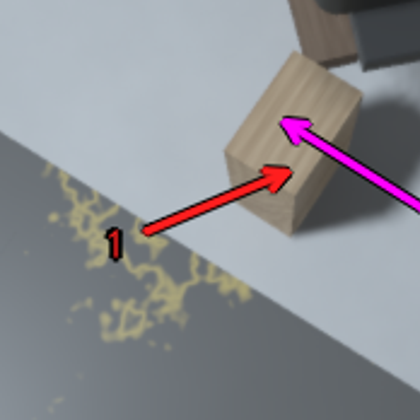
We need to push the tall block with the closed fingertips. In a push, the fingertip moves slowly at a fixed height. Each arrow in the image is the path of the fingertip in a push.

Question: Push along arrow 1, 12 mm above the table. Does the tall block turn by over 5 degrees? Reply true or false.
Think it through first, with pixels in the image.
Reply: The push goes from (146, 231) to (286, 172).
In the image, it goes mostly right.
The center of mass is at (292, 152). Projected to the push's height, it's at (290, 171).
The push's line passes through the center of mass.
Pushing right, through the center of mass, slides it with almost no turn.
Answer: false
